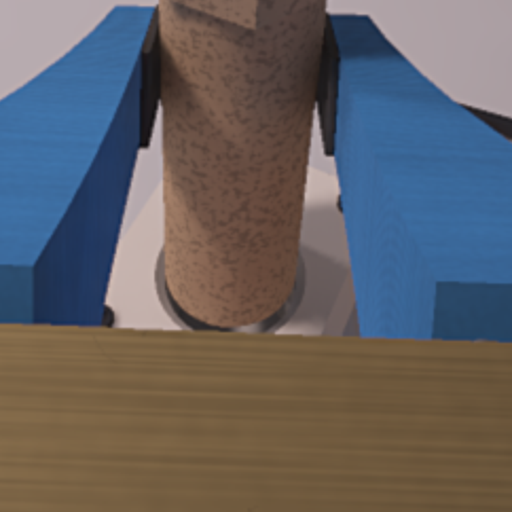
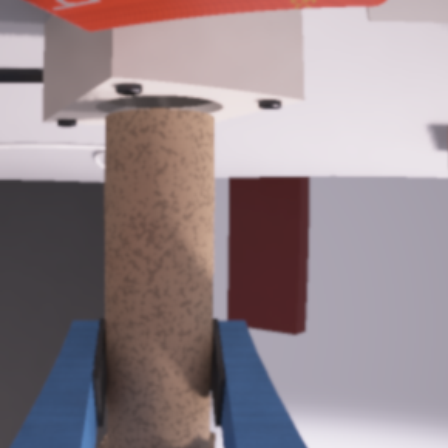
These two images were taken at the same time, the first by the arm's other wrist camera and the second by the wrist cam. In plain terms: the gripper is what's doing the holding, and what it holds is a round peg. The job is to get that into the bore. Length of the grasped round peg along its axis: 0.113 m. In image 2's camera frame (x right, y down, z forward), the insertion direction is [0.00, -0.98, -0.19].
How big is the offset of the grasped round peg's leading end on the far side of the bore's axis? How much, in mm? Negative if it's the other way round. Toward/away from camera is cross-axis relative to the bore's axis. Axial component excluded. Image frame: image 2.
0.0
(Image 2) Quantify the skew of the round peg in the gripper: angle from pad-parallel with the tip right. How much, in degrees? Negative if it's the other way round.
0
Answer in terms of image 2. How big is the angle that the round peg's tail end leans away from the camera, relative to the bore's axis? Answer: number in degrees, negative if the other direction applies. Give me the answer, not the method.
0
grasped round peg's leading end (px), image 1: (230, 265)
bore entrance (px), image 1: (230, 272)
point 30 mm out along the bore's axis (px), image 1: (234, 177)
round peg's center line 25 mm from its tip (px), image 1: (234, 185)
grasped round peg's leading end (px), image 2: (159, 117)
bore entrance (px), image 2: (159, 107)
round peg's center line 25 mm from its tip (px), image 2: (159, 221)
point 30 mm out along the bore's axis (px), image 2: (159, 231)
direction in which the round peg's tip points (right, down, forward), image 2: [0.00, -0.98, -0.19]
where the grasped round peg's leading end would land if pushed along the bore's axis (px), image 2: (159, 107)
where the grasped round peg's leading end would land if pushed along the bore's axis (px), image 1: (230, 272)
